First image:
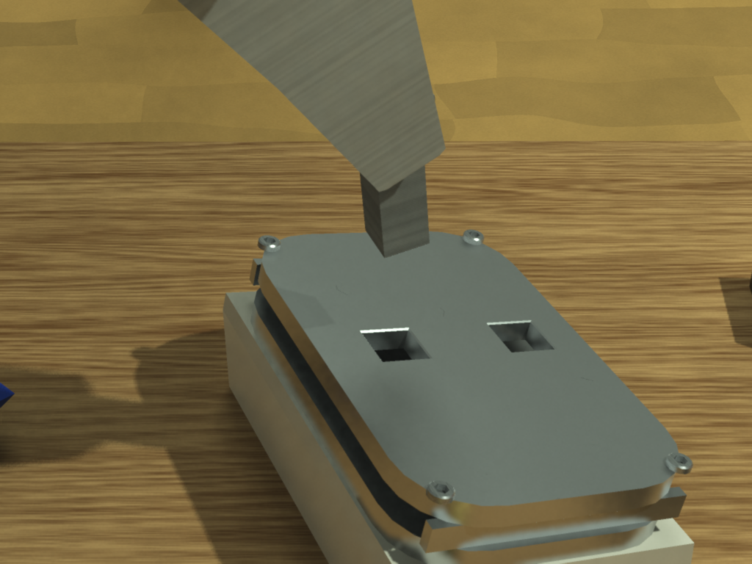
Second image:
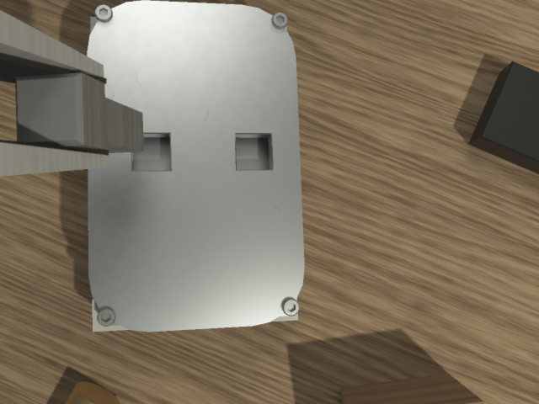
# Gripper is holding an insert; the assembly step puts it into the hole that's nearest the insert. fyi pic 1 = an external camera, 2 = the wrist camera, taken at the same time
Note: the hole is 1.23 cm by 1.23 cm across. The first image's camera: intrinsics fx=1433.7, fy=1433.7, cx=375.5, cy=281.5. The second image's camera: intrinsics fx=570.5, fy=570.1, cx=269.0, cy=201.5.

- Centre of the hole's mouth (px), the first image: (396, 344)
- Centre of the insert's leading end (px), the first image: (397, 237)
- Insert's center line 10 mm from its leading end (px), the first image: (394, 202)
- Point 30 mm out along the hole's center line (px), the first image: (424, 232)
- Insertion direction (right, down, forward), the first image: [-0.20, 0.85, 0.48]
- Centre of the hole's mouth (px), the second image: (151, 151)
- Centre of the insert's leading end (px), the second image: (125, 133)
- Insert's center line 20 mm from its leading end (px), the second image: (92, 123)
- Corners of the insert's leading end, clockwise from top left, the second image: (106, 115), (143, 112), (144, 151), (107, 153)
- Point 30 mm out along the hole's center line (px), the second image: (148, 132)
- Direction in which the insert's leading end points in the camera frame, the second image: [0.15, 0.00, 0.99]
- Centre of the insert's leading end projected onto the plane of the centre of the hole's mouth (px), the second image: (131, 152)
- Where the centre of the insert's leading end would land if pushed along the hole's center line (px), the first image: (371, 346)

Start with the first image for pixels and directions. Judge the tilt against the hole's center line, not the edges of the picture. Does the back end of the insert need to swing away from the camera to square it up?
Yes

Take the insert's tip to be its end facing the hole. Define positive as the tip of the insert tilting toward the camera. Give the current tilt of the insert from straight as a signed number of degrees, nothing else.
-15

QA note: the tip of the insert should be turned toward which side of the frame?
Left

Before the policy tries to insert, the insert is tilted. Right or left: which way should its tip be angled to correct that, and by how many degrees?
Left, 14 degrees

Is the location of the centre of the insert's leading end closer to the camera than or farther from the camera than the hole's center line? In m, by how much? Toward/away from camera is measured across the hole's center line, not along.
0.0034 m closer

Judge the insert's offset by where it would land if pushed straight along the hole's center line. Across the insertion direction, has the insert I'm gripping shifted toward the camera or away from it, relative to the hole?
It has shifted toward the camera.

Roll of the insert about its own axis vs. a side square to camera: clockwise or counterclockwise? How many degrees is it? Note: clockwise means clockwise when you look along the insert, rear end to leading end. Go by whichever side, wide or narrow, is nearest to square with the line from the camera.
21 degrees counterclockwise
